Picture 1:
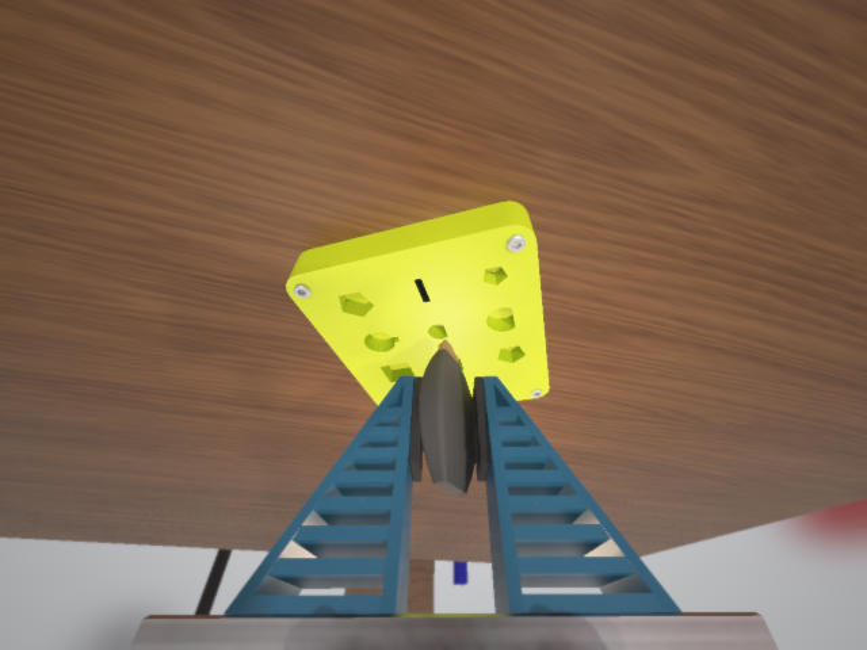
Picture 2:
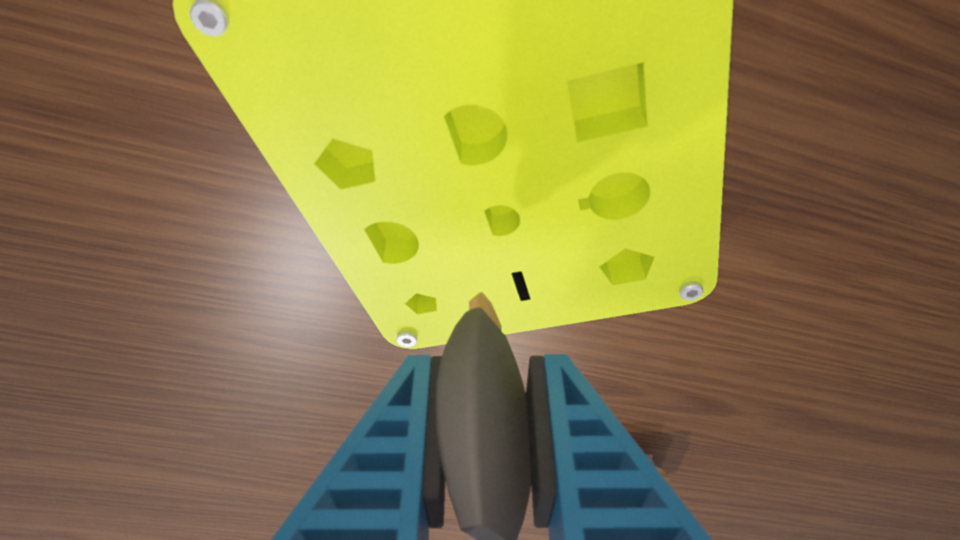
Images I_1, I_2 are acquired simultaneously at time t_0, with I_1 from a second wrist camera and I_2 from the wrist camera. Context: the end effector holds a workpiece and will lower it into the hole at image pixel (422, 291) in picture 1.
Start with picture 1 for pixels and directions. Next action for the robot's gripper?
Roll the workpiece 14.1° clockwise, as seen from its back end. Move the workpiece 8.3 mm left and 10.4 mm closer to the camera. Then slide it straight in.
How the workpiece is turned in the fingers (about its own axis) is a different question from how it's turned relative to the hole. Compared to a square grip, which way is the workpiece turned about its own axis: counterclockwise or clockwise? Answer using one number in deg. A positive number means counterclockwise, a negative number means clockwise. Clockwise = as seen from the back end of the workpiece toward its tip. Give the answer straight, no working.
29.0
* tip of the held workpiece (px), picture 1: [448, 343]
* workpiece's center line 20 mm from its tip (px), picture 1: [449, 399]
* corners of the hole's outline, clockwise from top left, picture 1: [413, 279], [421, 278], [431, 301], [423, 303]
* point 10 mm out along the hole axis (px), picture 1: [421, 313]
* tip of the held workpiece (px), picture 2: [485, 297]
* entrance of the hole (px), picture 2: [521, 286]
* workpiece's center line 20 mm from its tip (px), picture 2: [486, 391]
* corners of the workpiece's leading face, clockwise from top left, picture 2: [478, 292], [482, 291], [492, 302], [488, 304]
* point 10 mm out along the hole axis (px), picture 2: [523, 323]
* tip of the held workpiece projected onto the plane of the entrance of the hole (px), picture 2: [484, 251]
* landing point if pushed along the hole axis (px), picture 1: [447, 315]
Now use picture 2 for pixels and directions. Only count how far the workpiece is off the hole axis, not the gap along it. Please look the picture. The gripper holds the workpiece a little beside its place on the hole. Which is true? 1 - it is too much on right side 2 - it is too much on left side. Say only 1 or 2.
2
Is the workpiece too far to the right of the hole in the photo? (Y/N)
N
